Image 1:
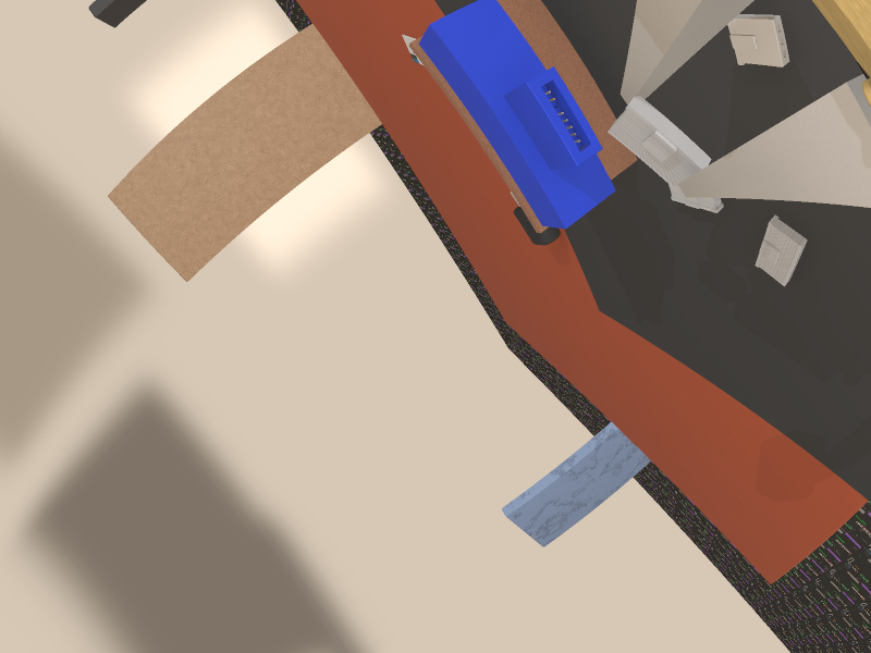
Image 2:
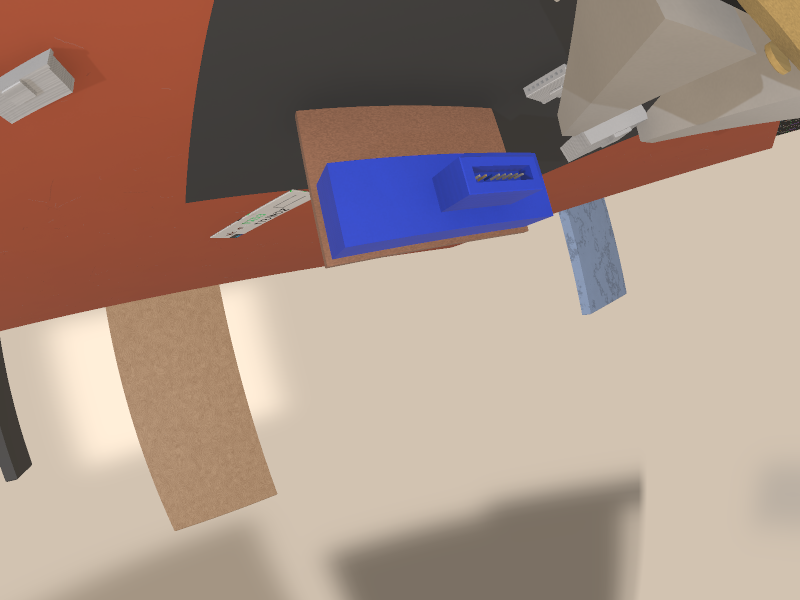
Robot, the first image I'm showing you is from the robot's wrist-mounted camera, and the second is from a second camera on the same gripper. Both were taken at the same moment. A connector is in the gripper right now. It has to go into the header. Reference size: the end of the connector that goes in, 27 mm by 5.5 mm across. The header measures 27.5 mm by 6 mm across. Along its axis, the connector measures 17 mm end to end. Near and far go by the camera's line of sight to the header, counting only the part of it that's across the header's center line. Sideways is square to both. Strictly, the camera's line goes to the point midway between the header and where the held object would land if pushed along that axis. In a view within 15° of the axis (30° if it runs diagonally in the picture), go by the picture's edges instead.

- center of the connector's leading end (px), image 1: (644, 154)
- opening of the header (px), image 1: (567, 115)
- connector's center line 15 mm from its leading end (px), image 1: (667, 135)
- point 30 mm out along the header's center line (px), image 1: (616, 100)
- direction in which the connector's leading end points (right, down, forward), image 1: [-0.01, 0.01, 1.00]
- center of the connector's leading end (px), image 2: (592, 142)
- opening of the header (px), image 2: (504, 173)
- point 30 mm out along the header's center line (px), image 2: (560, 140)
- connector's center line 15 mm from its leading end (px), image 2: (613, 124)
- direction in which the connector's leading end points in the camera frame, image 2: [-0.01, 0.01, 1.00]
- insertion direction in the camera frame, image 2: [-0.36, 0.08, 0.93]
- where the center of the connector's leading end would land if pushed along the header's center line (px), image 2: (540, 168)
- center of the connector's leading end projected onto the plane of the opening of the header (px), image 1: (595, 159)
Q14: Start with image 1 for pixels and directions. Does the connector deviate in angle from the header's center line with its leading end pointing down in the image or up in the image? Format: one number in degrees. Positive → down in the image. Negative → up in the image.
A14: 20
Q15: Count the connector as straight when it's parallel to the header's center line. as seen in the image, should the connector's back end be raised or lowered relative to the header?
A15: it should be lowered.
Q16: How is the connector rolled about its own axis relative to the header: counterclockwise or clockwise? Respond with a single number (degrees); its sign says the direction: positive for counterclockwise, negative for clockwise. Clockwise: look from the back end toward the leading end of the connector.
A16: 15
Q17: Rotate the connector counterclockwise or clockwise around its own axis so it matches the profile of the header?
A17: clockwise
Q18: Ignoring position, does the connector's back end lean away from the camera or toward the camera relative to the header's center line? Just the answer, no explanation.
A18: toward
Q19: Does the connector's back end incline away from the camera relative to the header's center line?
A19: no
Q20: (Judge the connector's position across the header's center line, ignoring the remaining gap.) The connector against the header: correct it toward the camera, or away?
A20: toward the camera
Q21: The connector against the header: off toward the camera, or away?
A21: away
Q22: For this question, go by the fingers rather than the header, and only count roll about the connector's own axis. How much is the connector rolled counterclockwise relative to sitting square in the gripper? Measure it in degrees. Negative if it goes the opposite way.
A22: 24
